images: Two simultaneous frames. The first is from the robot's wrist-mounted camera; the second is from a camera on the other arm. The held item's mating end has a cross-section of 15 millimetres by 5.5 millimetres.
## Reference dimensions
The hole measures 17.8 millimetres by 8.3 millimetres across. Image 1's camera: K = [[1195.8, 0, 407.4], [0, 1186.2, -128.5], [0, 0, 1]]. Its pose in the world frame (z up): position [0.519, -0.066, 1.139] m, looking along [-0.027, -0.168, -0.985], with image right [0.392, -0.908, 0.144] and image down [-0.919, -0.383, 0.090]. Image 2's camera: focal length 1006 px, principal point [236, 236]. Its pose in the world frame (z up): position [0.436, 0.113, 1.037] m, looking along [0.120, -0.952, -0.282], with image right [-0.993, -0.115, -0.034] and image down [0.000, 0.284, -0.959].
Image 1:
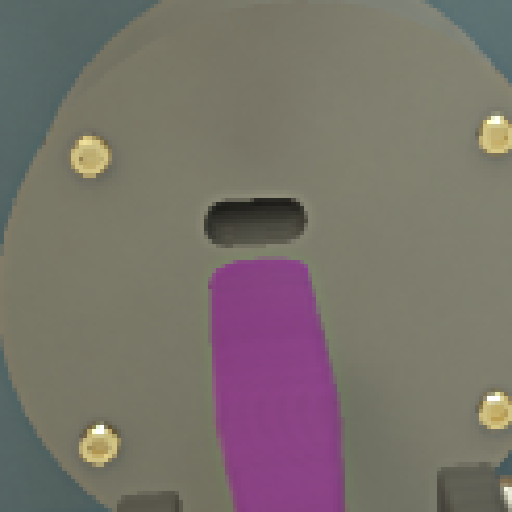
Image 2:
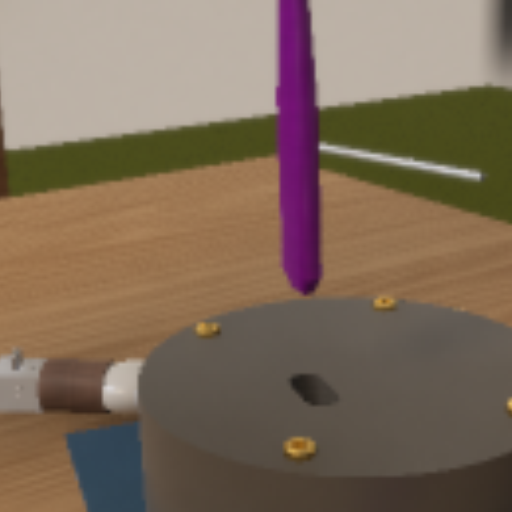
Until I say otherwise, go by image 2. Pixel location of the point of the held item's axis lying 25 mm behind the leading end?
[299, 178]
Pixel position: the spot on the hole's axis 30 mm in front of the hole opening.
[312, 265]
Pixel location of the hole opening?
[313, 389]
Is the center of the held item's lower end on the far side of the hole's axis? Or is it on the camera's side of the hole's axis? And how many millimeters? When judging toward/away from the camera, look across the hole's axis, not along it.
1 mm to the camera's side
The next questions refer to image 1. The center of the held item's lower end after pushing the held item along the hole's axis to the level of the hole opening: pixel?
[255, 209]
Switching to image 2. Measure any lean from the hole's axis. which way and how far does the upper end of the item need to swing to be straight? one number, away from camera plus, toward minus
-2°
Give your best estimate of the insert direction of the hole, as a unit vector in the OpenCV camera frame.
[0.03, 0.96, 0.28]
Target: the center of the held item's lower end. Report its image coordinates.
[302, 288]
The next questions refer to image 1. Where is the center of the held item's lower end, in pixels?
[258, 269]
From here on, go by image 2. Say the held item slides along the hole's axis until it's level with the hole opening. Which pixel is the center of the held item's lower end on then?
[304, 390]
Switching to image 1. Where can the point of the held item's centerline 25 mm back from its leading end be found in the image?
[269, 347]
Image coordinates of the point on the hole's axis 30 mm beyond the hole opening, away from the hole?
[259, 298]
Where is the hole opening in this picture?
[255, 222]
